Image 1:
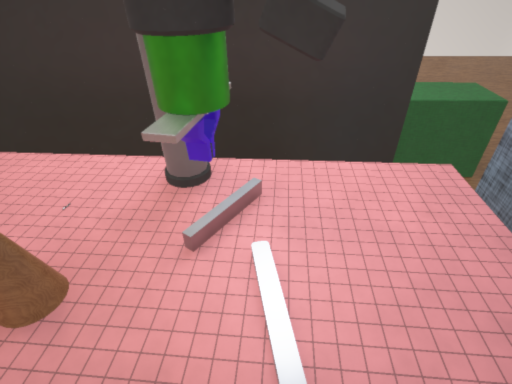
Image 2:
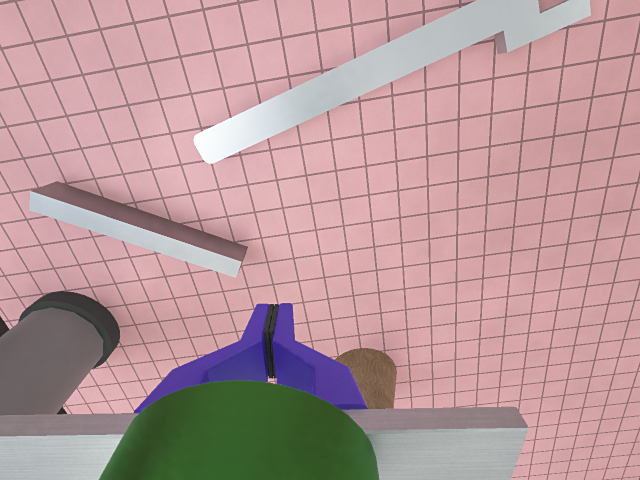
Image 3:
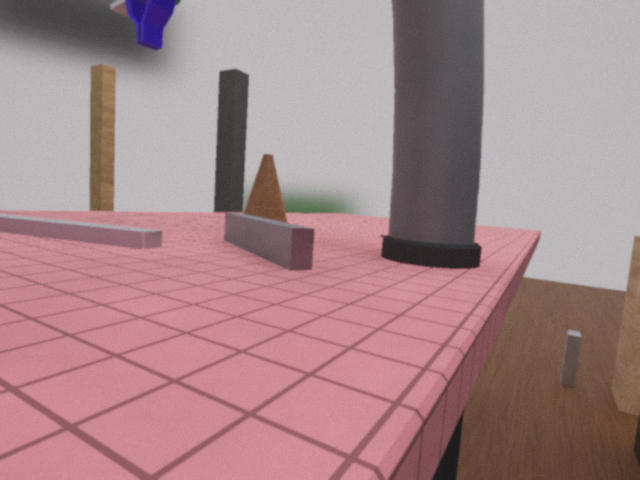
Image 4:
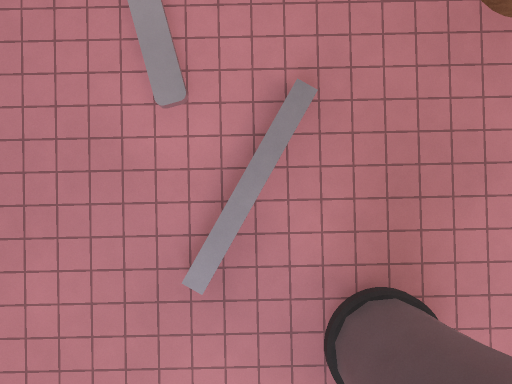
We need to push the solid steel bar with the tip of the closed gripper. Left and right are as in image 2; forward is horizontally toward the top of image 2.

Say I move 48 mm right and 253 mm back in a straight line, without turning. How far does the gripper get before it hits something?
All the way
